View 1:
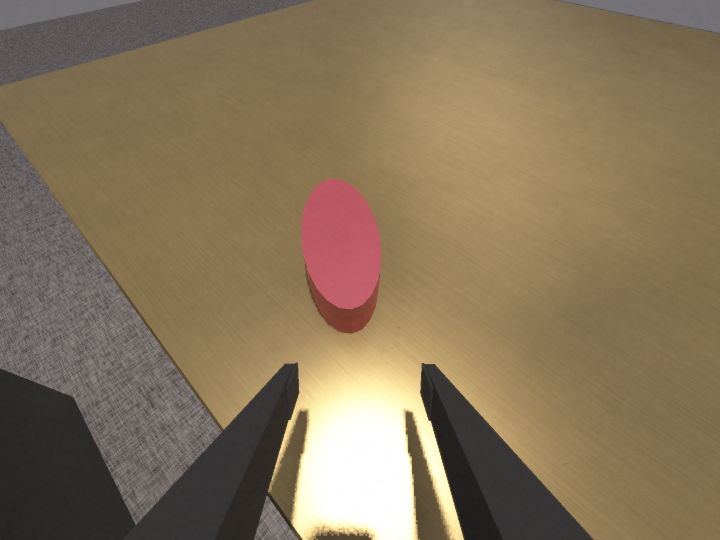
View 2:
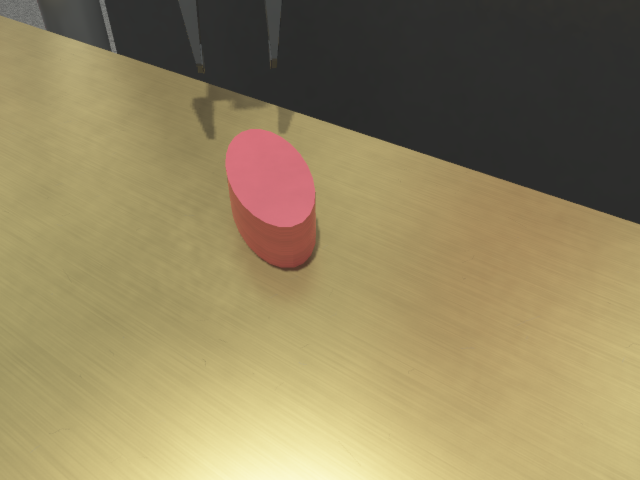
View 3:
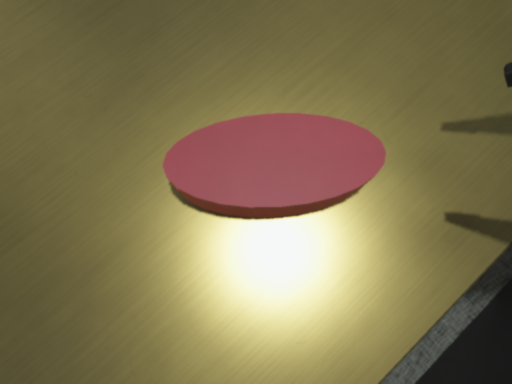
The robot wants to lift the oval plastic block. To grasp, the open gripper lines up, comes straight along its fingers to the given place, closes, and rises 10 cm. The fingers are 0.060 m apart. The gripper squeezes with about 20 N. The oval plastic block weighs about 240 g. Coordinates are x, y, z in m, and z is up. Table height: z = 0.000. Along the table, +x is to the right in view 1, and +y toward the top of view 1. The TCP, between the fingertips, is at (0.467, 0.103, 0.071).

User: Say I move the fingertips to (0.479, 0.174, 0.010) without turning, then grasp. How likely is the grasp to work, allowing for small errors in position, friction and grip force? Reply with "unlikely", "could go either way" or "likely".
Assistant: unlikely

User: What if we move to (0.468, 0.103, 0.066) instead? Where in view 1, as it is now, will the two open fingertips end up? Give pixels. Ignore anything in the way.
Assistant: (302, 380) and (421, 381)

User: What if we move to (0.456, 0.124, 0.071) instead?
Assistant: (283, 338) and (396, 338)

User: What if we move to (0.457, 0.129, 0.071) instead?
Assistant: (286, 328) and (397, 329)
